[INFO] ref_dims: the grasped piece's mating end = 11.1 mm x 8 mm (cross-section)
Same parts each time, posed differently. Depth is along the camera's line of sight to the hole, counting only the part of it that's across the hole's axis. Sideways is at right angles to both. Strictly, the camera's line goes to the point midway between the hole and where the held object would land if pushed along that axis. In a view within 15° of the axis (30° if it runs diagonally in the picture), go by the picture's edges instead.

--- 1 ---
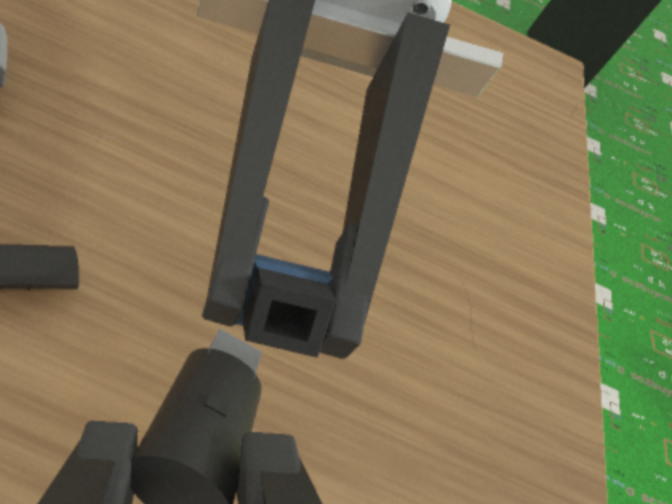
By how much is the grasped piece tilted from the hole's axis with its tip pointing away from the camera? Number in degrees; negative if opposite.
2

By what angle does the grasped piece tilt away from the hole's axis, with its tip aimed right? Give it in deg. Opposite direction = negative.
9

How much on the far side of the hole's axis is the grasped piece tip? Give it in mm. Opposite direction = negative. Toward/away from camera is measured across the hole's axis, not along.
1.3

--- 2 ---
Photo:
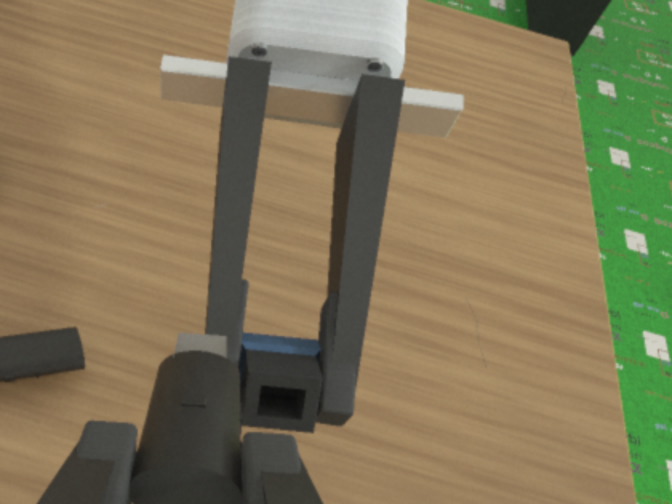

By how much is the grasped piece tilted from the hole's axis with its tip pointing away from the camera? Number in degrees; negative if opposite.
0

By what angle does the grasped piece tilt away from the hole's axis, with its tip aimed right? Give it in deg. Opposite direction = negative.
1

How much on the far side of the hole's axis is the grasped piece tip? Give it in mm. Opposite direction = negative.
-19.9

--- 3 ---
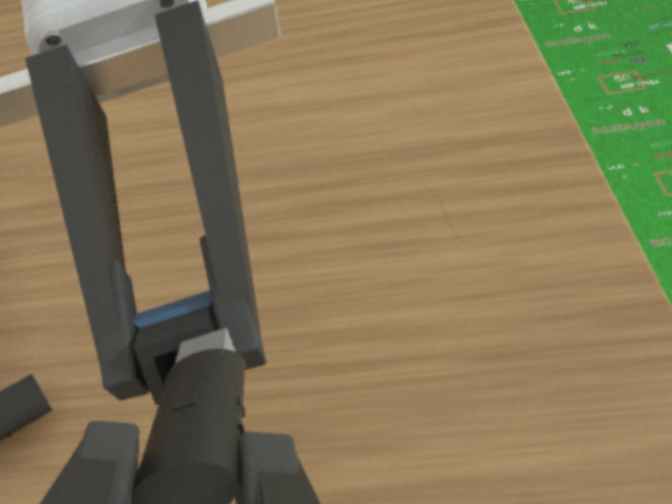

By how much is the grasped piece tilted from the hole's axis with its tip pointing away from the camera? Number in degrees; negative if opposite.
-1

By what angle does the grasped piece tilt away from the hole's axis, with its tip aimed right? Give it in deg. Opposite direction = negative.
3

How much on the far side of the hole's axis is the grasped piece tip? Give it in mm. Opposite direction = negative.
-4.8

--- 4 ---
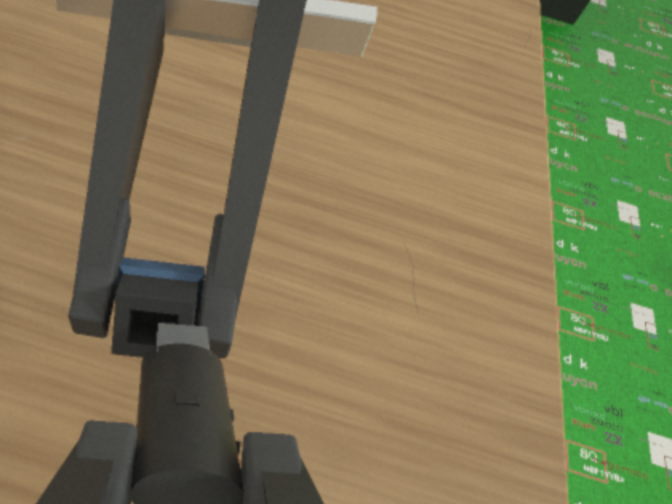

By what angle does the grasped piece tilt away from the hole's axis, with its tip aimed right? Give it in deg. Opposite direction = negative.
-4

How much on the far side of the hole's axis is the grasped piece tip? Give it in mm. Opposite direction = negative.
1.3

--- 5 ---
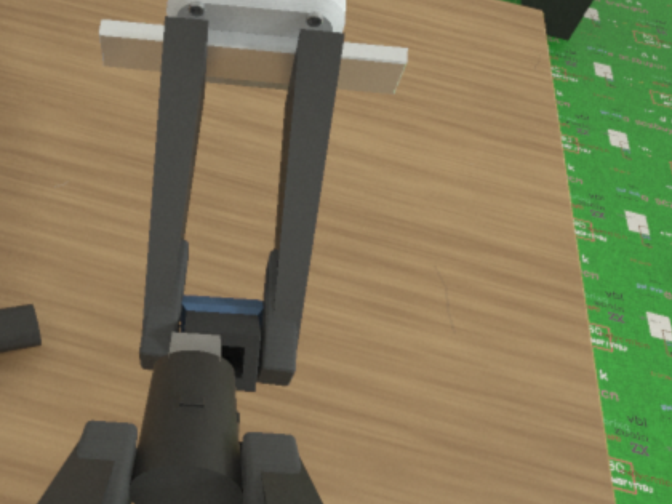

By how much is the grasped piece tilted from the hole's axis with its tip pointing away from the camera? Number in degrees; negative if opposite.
0

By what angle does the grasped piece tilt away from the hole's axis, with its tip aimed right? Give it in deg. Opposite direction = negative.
0

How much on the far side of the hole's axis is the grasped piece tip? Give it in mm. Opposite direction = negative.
-6.3

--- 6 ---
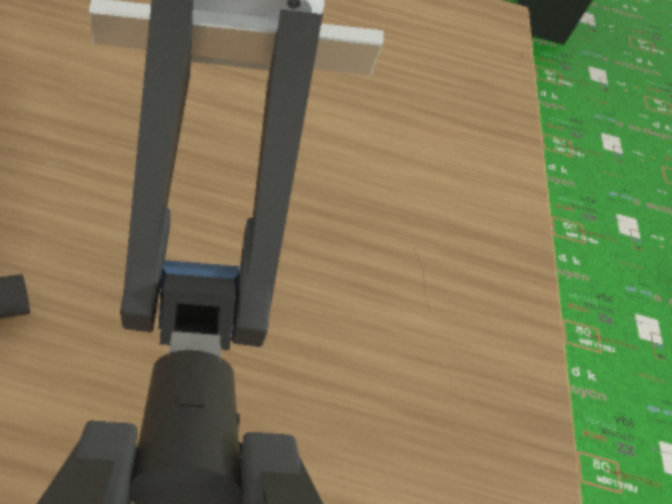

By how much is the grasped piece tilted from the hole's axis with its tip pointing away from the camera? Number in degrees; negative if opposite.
0

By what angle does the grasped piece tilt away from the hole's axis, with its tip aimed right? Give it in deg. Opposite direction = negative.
0

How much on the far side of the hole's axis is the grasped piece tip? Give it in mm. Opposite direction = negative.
0.0

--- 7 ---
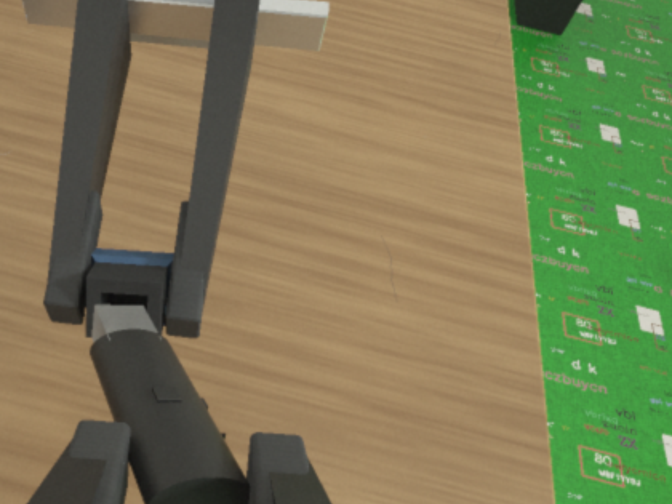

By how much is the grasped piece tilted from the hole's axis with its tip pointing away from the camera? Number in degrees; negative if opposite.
-2

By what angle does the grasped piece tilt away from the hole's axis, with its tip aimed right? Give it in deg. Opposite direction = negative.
-20

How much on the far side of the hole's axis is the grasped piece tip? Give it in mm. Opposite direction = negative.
-1.4
